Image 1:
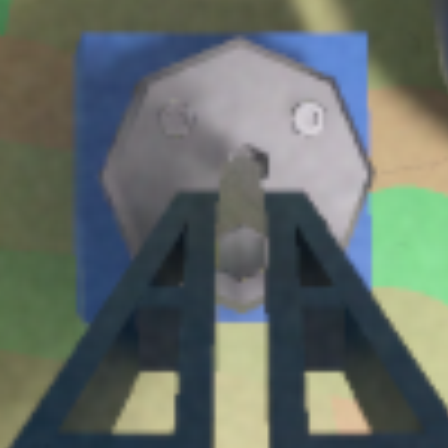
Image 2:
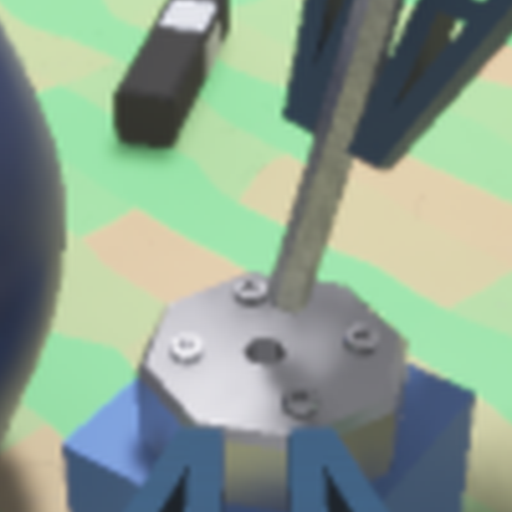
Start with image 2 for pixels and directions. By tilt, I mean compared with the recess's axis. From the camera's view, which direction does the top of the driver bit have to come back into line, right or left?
Left
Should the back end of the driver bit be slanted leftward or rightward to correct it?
It should be slanted leftward.
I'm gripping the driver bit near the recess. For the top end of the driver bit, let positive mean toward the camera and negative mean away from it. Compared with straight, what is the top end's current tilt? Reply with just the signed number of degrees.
-3.9
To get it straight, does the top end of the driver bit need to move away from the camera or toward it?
Toward
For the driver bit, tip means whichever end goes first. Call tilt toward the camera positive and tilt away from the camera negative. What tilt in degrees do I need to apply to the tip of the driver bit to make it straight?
-3.9°
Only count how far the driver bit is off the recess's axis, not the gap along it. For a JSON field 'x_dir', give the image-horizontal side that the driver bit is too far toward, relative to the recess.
right
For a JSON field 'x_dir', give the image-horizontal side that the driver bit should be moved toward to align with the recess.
left
